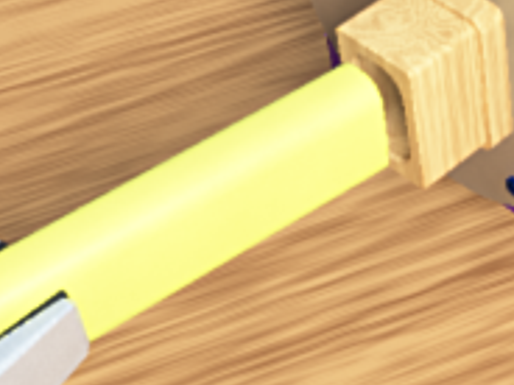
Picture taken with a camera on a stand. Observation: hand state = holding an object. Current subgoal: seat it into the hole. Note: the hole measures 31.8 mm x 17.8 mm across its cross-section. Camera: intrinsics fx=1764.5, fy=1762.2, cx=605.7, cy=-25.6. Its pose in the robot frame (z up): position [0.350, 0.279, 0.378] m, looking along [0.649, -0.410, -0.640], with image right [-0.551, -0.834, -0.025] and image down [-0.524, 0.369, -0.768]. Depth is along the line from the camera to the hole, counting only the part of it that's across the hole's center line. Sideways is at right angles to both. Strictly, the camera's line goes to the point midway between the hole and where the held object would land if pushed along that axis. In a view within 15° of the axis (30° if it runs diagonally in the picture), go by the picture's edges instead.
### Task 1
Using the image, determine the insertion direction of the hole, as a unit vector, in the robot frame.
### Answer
[0.25, -0.97, 0.00]

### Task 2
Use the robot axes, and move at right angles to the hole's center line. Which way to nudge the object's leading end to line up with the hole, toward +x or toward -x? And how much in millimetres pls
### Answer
0.8 mm +x

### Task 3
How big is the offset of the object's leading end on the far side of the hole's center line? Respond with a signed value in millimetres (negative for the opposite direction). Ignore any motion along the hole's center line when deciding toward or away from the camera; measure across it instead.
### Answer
-2.5

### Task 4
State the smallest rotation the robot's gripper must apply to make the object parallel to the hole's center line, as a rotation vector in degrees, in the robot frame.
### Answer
[-1, 0, 6]

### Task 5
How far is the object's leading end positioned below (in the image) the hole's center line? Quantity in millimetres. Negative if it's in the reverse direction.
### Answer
-1.1

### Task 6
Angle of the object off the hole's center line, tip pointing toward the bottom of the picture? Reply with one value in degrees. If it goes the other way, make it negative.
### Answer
6

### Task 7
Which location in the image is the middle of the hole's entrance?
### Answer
x=380, y=110

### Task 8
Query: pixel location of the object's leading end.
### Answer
x=367, y=114

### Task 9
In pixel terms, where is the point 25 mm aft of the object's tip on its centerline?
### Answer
x=284, y=161

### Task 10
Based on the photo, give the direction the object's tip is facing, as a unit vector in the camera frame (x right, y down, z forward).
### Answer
[0.74, -0.42, 0.52]

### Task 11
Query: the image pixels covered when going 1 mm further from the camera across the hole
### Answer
1.7

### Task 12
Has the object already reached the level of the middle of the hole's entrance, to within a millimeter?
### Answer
No

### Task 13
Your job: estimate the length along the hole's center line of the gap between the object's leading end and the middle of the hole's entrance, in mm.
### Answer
4.9

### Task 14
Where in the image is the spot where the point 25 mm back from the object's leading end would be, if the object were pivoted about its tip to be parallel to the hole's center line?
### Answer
x=291, y=169

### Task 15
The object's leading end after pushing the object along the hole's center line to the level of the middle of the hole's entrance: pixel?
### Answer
x=381, y=104
